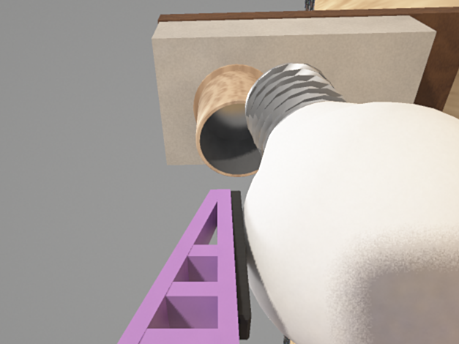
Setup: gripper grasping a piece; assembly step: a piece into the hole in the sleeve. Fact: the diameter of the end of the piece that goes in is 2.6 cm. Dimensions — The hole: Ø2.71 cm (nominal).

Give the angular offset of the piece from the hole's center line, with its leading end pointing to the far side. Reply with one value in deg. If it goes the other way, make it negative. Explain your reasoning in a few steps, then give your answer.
Leading end at (285, 103)
50 mm back along its center line: (355, 216)
If it were straight, that would be at (322, 208)
The difference has a component of 16.4 px to the far side
At about 3.82 px/mm, that's 16.4 / 3.82 = 4.3 mm
Its tail end leans asin(4.3 / 50) = 5° that way, so its leading end points to the near side
=> -5

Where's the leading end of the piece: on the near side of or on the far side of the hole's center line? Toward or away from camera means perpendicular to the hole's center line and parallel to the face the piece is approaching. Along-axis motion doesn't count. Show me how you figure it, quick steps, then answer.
Leading end at (285, 103), hole at (238, 141)
Gap along the axis ≈ 9.0 mm
Pushed straight in, it lands at (281, 92)
Its miss has a component of 37.2 px to the near side
Scale that way ≈ 2.81 px/mm
Offset = 37.2 / 2.81 = 13.2 mm
=> Near side

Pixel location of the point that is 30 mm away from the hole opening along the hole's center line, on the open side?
(244, 192)

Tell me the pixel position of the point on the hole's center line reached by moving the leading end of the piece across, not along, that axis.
(240, 154)
